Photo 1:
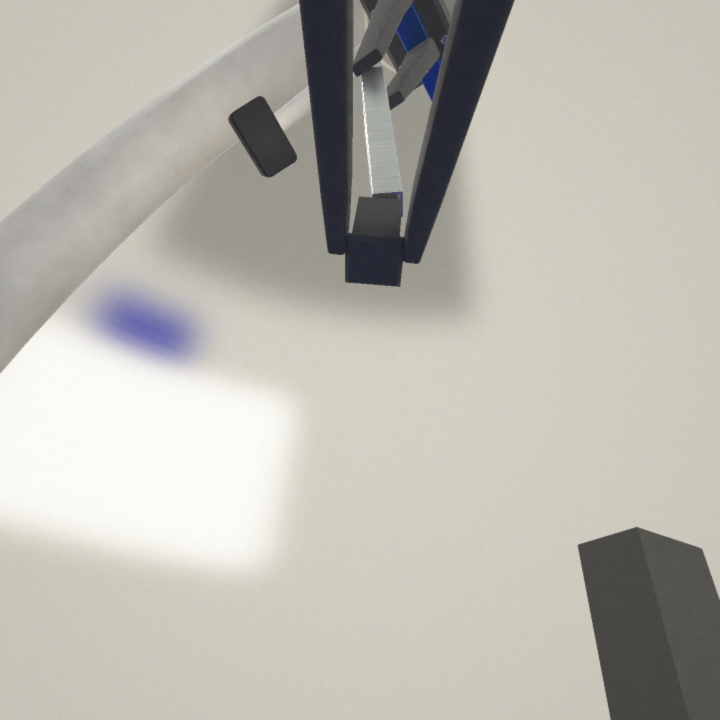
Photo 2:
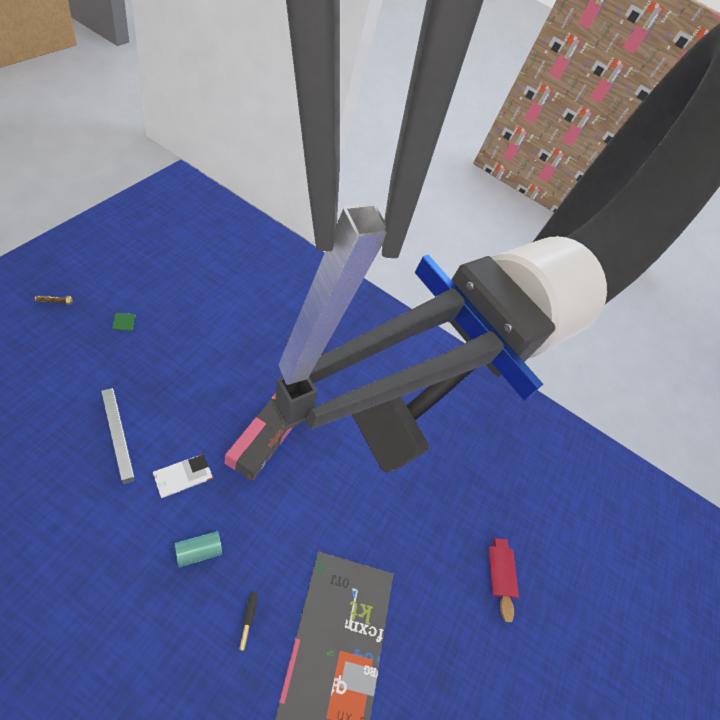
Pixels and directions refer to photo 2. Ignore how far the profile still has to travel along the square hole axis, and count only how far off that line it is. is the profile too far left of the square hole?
yes

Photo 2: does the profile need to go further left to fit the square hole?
no

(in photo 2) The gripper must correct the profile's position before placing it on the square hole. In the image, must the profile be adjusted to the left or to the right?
To the right

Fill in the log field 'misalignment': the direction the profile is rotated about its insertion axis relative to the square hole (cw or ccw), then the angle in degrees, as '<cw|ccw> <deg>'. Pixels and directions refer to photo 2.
cw 5

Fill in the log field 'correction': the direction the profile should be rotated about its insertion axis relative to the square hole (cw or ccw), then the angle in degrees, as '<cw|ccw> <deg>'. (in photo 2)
ccw 5

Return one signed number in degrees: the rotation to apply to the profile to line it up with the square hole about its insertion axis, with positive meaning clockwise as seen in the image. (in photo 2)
-5

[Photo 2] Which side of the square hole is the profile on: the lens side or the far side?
the far side

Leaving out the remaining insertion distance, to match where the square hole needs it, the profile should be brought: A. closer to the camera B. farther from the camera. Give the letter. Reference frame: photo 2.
A

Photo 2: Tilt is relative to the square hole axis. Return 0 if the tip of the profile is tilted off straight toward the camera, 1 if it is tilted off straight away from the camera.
1

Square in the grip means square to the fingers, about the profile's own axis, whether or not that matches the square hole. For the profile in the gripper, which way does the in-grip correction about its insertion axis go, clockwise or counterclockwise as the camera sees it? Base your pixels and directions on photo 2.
clockwise

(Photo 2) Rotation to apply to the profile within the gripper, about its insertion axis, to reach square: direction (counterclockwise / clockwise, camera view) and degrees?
clockwise, 30°

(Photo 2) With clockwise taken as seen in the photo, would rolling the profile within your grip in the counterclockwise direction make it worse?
Yes

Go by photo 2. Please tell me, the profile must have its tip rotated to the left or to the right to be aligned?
To the right.

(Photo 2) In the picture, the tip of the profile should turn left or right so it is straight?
right

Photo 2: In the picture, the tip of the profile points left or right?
left
